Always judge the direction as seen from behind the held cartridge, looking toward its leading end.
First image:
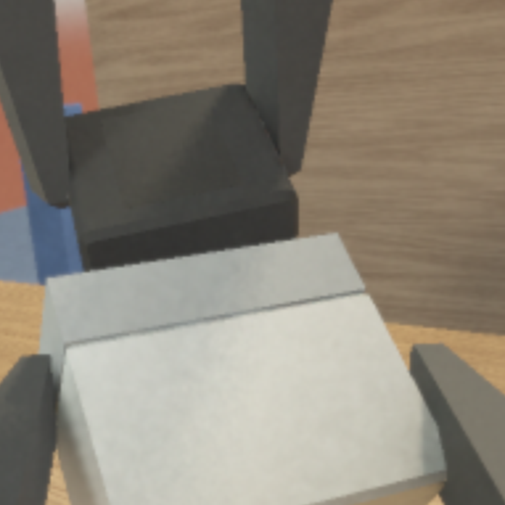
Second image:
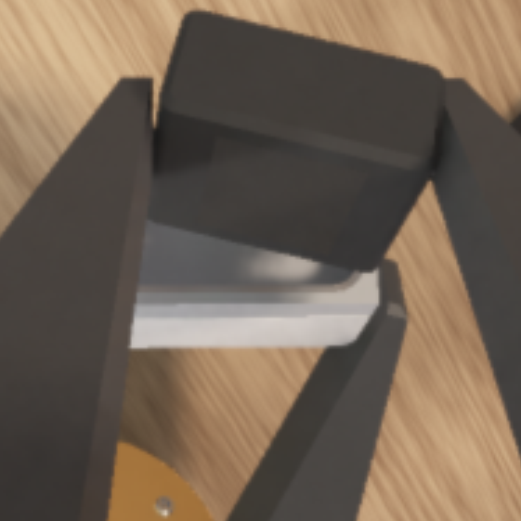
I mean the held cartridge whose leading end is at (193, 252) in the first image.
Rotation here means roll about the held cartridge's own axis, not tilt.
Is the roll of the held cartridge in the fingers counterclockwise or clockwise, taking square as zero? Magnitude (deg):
11° clockwise
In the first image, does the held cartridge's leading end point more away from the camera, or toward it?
Toward
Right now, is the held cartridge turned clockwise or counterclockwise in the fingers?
Clockwise
